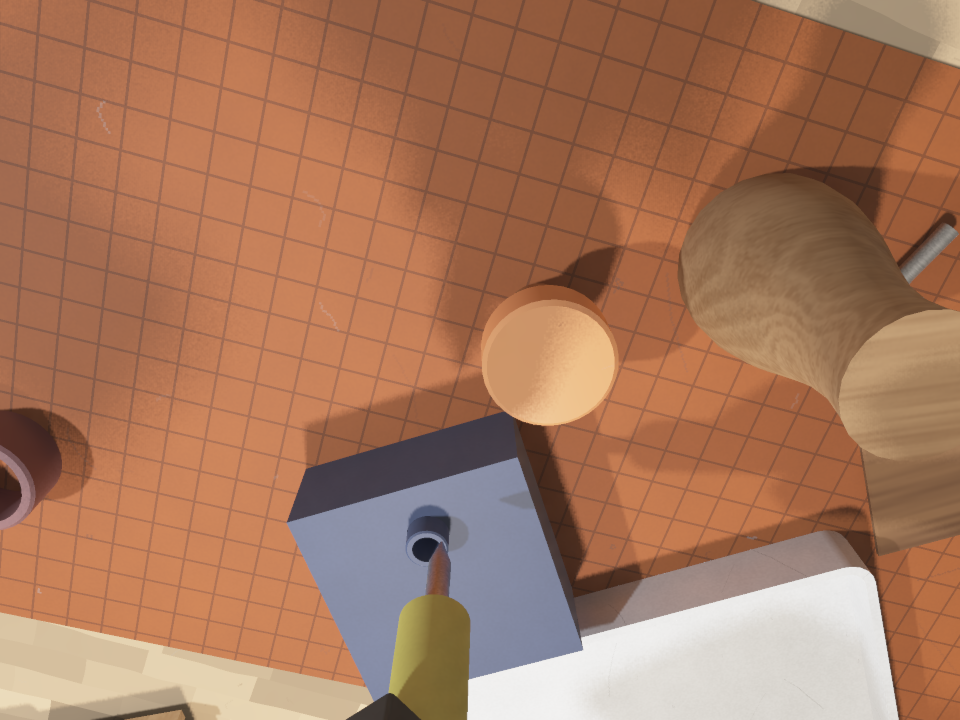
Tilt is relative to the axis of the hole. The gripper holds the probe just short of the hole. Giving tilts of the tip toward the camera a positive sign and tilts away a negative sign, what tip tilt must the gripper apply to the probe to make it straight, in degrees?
-2°
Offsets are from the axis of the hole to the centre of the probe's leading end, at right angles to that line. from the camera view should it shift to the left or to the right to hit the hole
to the left
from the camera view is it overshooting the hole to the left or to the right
to the right
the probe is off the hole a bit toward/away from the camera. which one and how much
toward, 9 mm
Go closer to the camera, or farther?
Farther.
